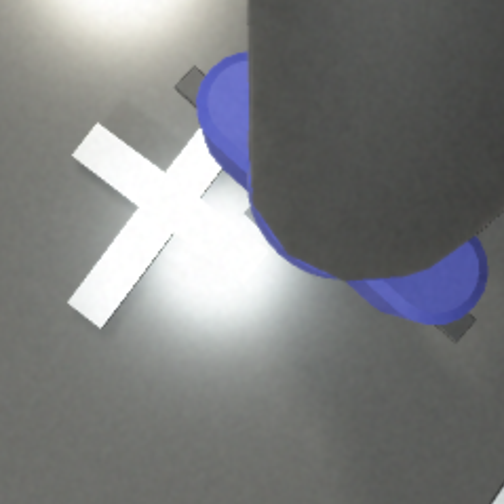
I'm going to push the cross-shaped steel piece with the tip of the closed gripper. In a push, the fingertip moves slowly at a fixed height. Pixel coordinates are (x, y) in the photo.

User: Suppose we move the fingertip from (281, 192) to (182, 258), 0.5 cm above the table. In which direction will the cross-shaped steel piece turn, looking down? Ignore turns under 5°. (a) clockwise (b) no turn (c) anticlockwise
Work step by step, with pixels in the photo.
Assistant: In the photo, it goes mostly left.
The center of mass is at (170, 203).
The push's line passes below the center of mass.
Pushing left, below the center of mass, turns it clockwise.
Answer: a
